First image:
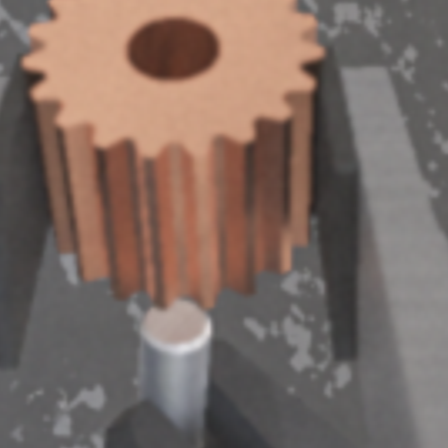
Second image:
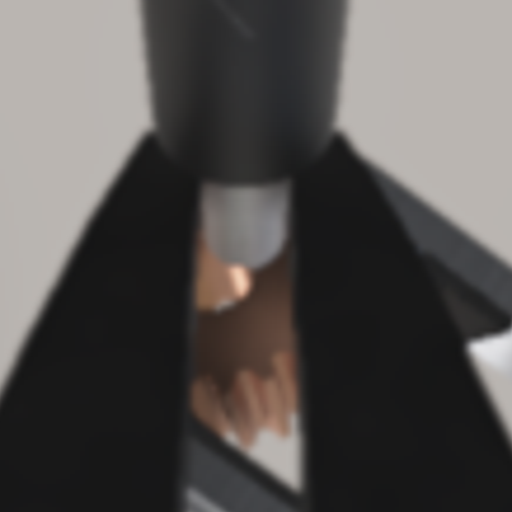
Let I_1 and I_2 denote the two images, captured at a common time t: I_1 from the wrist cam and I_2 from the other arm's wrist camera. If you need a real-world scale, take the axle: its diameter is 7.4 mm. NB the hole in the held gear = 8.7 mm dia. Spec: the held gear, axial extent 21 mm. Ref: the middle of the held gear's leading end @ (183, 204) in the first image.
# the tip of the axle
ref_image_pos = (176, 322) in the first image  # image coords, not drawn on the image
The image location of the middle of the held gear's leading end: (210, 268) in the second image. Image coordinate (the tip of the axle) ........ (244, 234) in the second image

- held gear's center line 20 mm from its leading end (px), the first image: (173, 58)
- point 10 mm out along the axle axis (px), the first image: (180, 255)
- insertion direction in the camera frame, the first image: [-0.07, 0.72, 0.69]
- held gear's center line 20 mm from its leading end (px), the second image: (232, 333)
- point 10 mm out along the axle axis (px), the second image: (244, 276)
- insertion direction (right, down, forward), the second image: [0.00, -0.51, -0.86]
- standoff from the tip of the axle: 13.1 mm
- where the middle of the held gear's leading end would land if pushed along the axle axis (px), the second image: (207, 213)
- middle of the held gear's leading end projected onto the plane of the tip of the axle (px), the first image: (177, 293)
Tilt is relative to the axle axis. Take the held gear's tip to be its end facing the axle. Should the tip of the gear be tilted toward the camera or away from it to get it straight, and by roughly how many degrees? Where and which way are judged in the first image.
Toward the camera, 4°
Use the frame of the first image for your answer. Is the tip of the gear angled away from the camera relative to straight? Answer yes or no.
yes
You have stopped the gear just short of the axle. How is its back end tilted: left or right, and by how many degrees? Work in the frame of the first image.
Left, 5°
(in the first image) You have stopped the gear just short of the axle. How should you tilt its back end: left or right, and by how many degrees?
Right, 5°
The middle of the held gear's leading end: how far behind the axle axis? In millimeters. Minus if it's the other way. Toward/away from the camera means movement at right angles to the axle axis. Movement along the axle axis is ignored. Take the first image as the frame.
4.1
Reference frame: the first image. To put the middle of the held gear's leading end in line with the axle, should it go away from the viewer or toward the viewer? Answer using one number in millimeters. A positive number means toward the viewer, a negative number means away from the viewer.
4.1
